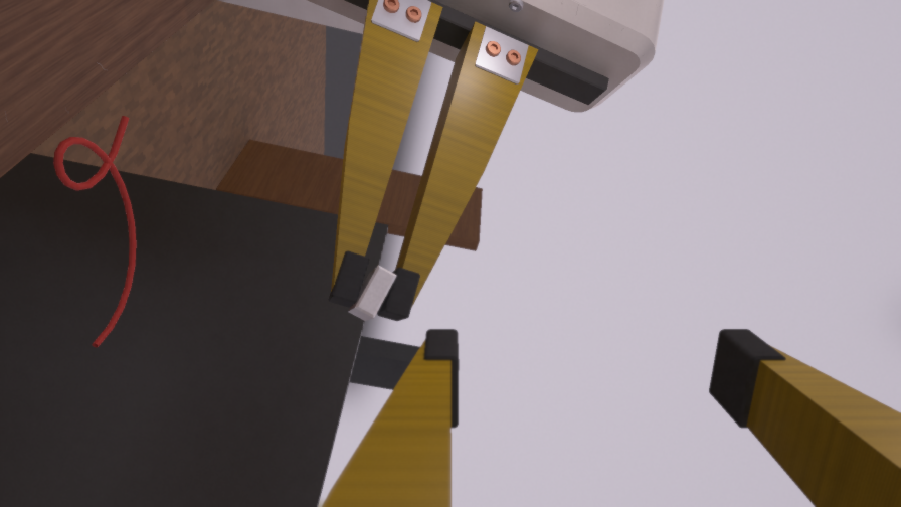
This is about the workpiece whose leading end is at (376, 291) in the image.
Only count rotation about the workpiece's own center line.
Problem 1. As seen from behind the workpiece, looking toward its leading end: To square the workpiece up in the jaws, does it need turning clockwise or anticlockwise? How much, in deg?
Clockwise, 12 deg
